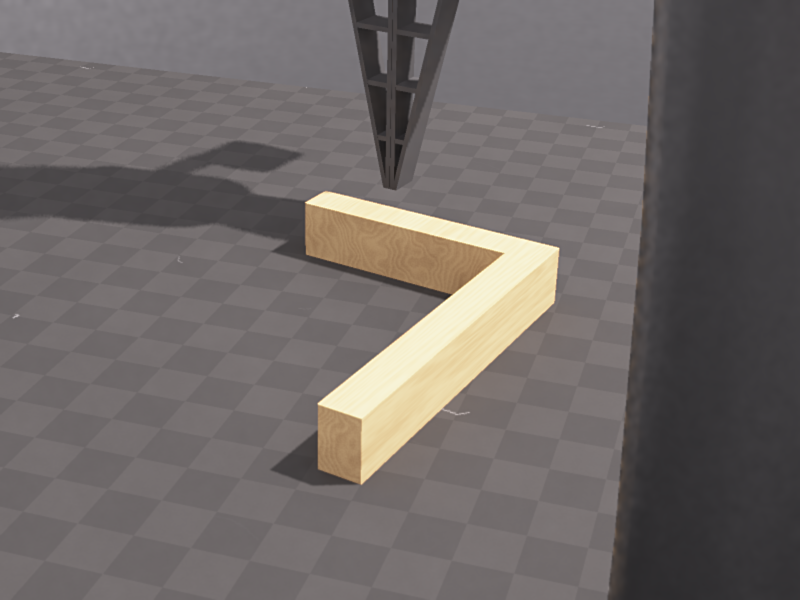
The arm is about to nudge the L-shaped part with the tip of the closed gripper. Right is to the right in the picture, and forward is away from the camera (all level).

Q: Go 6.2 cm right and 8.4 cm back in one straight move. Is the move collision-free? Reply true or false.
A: false
